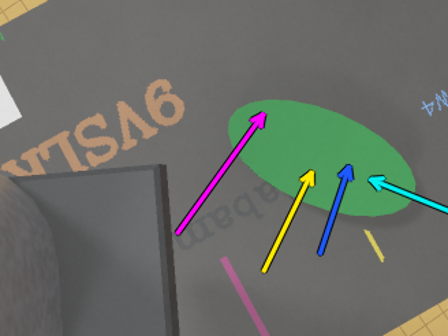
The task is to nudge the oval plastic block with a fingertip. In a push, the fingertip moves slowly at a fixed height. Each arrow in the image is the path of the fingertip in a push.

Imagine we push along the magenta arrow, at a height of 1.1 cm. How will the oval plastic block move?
It slides, and turns clockwise by about 30° (seen from above).
